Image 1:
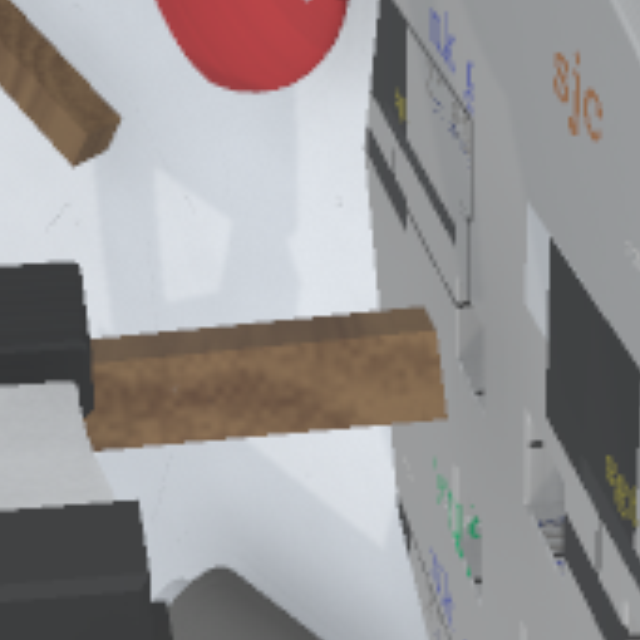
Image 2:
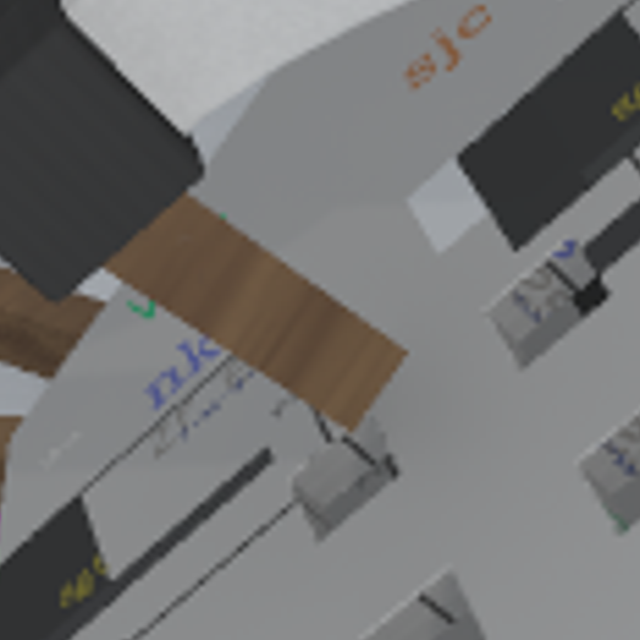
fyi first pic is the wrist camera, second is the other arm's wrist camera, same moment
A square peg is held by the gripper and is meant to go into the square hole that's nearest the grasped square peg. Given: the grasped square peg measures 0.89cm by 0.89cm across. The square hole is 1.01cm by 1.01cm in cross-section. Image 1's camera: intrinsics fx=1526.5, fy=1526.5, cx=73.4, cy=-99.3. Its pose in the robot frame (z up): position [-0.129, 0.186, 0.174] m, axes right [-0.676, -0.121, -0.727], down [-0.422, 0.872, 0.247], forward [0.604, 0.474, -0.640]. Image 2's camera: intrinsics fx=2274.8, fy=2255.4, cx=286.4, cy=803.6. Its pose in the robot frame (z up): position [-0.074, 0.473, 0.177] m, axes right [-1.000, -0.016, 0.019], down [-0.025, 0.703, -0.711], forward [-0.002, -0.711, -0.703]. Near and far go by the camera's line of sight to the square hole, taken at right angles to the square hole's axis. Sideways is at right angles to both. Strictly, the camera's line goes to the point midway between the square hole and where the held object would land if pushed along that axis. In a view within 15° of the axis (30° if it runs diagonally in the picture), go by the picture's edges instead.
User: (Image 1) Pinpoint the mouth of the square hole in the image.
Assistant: (468, 343)

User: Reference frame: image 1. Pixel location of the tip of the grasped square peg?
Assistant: (435, 361)

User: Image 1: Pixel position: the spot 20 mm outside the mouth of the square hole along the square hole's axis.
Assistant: (283, 358)

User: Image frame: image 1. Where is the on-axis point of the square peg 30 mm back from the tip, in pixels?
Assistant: (144, 388)

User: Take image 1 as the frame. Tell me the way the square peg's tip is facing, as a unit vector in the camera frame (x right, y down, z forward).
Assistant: [0.99, -0.12, -0.09]

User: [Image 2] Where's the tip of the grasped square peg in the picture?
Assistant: (355, 375)

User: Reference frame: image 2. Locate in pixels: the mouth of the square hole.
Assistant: (342, 475)

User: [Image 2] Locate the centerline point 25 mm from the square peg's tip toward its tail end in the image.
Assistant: (164, 243)

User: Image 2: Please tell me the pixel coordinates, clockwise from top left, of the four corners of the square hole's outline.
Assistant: (288, 478), (367, 410), (399, 472), (316, 542)

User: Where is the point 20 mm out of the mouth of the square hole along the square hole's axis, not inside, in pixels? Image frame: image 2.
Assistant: (203, 357)

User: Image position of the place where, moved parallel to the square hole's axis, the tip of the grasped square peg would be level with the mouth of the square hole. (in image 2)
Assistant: (390, 407)

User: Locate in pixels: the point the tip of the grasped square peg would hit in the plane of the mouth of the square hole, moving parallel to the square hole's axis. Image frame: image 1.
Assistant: (488, 356)

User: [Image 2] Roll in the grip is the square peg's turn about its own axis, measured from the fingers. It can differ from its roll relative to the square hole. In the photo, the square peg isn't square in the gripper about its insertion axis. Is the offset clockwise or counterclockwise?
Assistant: Counterclockwise

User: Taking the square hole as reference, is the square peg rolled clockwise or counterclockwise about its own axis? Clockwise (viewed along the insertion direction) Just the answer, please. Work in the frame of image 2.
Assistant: Counterclockwise

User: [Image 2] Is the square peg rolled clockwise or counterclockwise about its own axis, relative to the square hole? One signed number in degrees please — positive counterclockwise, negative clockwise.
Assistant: 17

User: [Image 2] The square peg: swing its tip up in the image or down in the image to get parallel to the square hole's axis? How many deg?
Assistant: Down, 6°

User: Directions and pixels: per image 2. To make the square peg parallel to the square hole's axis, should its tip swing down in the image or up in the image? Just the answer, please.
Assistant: Down

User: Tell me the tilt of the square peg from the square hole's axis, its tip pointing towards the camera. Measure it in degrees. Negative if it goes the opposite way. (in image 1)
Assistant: 6

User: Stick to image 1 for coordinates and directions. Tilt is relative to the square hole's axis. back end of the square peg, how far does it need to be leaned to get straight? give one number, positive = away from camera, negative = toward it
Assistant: -6°

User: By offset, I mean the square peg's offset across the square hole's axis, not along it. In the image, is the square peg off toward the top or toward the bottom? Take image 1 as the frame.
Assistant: Bottom

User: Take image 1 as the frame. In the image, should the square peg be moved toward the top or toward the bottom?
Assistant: Top
